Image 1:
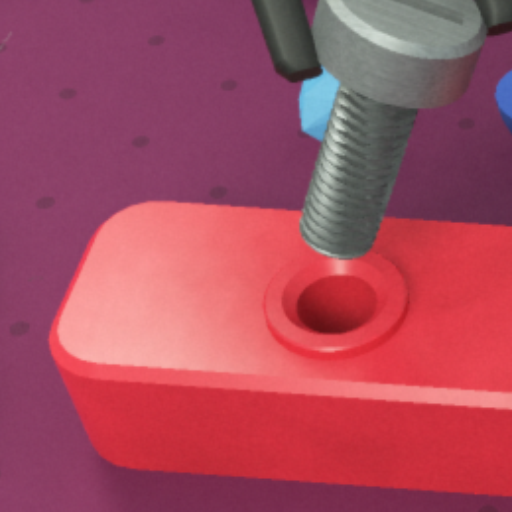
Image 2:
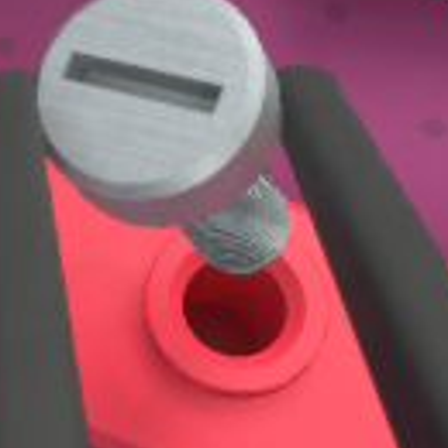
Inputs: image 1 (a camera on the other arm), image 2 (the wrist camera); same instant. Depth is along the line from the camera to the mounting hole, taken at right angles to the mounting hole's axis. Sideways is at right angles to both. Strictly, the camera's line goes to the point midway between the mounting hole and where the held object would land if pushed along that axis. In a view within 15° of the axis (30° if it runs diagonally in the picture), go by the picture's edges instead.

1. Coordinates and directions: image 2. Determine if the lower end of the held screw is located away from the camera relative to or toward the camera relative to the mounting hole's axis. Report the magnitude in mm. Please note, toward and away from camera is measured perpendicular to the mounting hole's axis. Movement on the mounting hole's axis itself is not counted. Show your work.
Image 2: tip at (241, 226), mounting hole at (237, 302)
Image 1: tip at (336, 235), mounting hole at (335, 295)
Let g be the gap along the axis, d the offset away from image 2's camera, and s the offset to the right in image 2
s ≈ -3.7 mm
In image 2 it looks 8.1 mm out along the axis: 0.31 g + 0.95 d + 0.03 s = 8.1
In image 1 it looks 9.1 mm out along the axis: 0.69 g - 0.65 d + 0.33 s = 9.1
Solving: g = 17.7 mm, d = 2.9 mm
=> away, 2.9 mm
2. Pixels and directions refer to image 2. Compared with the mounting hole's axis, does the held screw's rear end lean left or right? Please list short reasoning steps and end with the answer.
Tip at (241, 226)
30 mm back along its center line: (178, 135)
If it were straight, that would be at (288, 131)
The difference has a component of 95.9 px left
At about 10.11 px/mm, that's 95.9 / 10.11 = 9.5 mm
Its rear end leans asin(9.5 / 30) = 18° that way, so its tip points right
=> left
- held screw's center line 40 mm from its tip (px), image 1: (401, 23)
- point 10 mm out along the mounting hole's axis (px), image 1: (326, 253)
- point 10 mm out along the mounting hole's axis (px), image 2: (249, 280)
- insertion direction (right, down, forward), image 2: [0.04, 0.41, 0.91]
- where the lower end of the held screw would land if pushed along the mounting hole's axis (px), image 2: (220, 270)
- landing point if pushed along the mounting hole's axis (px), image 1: (351, 311)
